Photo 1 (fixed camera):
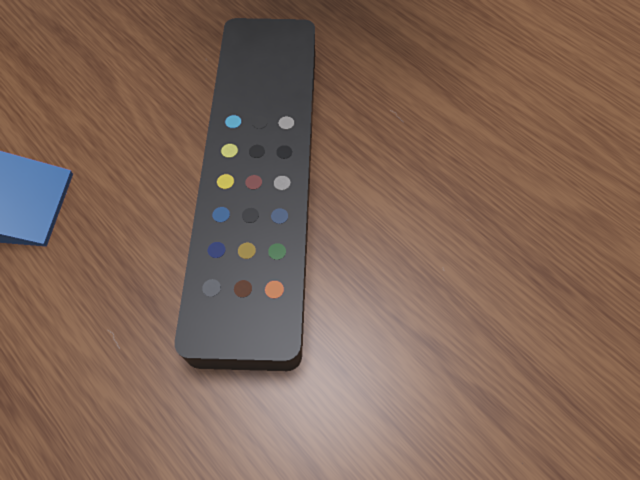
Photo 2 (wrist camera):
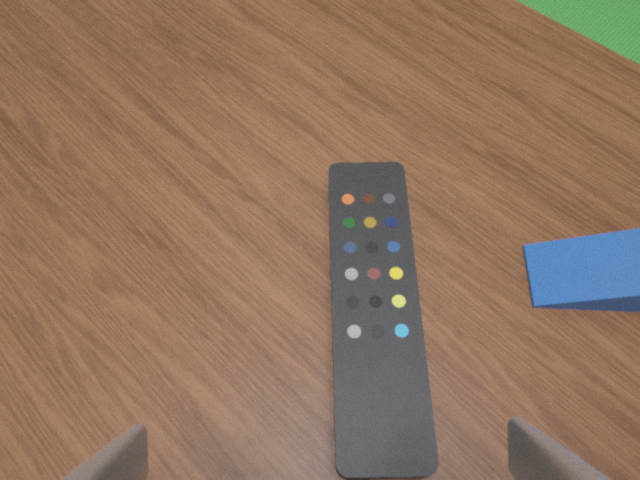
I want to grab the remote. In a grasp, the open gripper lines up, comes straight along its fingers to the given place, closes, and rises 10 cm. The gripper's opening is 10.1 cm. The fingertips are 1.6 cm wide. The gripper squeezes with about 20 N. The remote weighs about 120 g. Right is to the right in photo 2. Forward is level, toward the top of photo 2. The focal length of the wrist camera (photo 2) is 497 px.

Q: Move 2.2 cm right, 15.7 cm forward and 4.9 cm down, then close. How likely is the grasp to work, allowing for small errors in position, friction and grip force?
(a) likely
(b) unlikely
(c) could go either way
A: b
